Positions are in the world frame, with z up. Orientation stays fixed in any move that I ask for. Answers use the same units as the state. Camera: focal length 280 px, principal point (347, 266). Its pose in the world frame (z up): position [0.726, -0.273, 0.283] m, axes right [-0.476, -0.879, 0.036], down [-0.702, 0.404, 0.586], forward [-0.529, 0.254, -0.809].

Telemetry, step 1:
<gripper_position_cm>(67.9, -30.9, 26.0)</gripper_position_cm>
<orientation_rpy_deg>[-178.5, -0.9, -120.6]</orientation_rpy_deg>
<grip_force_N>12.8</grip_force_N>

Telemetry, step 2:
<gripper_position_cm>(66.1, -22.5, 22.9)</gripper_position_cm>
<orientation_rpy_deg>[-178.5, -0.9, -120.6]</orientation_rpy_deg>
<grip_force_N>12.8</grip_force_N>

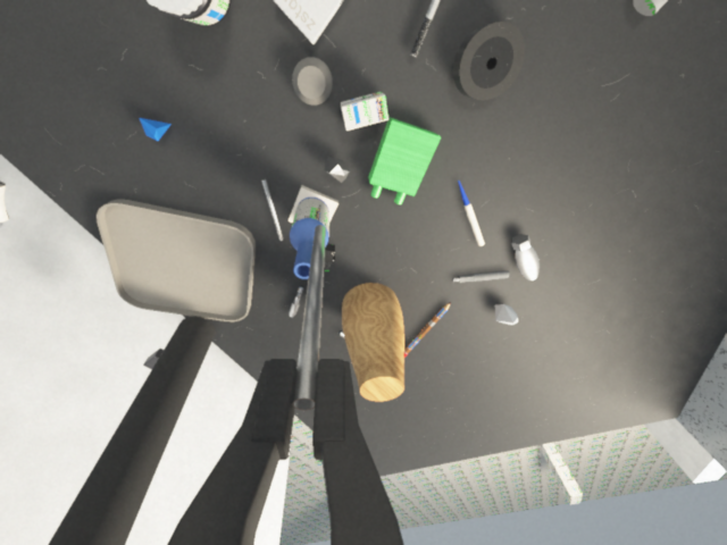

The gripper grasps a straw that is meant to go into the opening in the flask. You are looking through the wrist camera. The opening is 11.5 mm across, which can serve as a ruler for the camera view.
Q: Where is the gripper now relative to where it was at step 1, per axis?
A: (-1.8, 8.4, -3.1)
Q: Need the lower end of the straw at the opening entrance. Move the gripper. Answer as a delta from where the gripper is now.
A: (-3.4, 3.7, -2.4)
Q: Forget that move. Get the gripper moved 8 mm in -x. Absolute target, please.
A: (65.3, -22.5, 22.9)
